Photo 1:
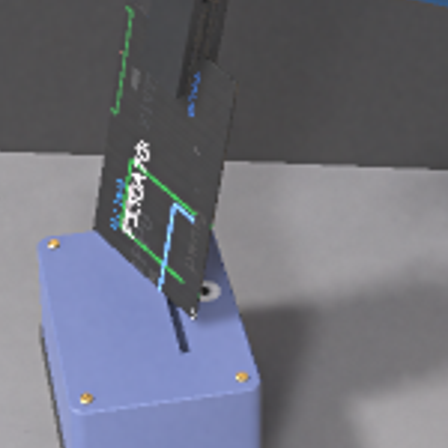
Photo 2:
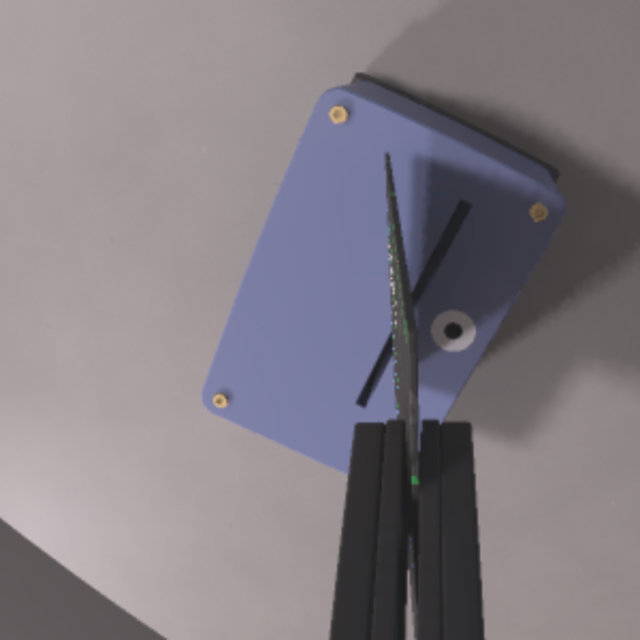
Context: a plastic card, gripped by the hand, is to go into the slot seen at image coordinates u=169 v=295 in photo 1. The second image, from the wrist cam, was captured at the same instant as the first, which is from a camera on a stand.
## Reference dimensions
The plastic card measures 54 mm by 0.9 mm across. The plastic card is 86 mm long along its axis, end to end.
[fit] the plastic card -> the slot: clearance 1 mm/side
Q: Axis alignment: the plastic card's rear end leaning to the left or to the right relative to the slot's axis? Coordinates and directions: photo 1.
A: right
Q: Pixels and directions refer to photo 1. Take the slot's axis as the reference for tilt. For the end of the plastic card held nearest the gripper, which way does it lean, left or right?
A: right
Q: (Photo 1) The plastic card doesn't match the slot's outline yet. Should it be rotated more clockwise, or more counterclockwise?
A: It should be rotated more clockwise.
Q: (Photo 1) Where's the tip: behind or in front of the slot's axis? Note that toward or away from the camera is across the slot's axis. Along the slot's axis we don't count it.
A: behind
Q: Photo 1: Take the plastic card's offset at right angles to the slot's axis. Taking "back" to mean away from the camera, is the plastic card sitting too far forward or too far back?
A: too far back
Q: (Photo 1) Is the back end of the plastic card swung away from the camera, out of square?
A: Yes
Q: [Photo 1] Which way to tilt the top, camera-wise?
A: Toward the camera.
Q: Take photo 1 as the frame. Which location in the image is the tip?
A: (143, 273)
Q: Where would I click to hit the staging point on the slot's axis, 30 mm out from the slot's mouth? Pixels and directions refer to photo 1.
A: (167, 218)
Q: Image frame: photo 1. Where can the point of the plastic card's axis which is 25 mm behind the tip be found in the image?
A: (153, 208)
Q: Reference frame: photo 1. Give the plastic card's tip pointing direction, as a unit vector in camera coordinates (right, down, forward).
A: [-0.15, 0.87, 0.46]
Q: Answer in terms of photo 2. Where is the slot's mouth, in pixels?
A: (409, 309)
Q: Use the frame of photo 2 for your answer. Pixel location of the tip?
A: (391, 274)
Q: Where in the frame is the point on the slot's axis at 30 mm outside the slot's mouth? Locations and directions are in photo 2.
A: (393, 364)
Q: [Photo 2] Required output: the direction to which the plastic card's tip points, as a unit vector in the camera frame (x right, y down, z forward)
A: [-0.06, -0.59, 0.80]
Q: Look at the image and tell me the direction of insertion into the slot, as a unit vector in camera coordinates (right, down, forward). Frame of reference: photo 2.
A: [0.09, -0.54, 0.83]
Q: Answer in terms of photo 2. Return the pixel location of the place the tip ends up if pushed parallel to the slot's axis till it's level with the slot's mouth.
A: (394, 268)
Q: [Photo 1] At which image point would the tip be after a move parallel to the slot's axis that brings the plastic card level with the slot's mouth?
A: (143, 284)
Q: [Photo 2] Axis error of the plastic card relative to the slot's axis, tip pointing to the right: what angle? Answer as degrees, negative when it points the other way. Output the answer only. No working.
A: -10
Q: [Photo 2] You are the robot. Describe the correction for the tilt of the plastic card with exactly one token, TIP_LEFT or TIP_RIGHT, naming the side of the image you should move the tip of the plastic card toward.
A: TIP_RIGHT
